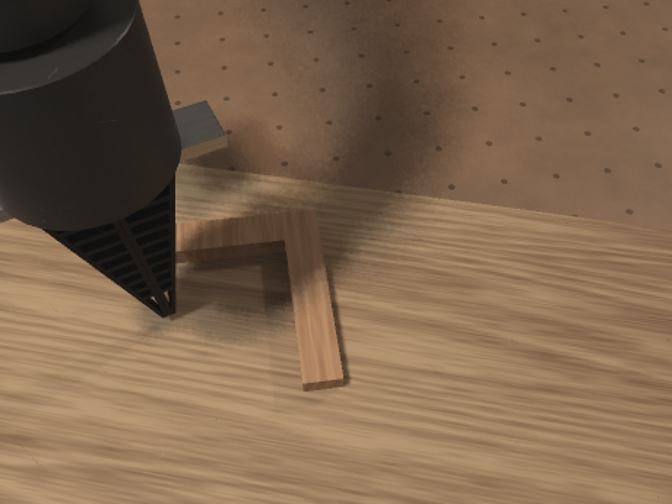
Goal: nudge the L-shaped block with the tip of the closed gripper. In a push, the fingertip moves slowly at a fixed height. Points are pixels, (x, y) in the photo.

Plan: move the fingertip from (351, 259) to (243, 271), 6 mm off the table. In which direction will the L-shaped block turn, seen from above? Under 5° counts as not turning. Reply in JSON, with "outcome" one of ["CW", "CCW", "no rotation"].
{"outcome": "no rotation"}
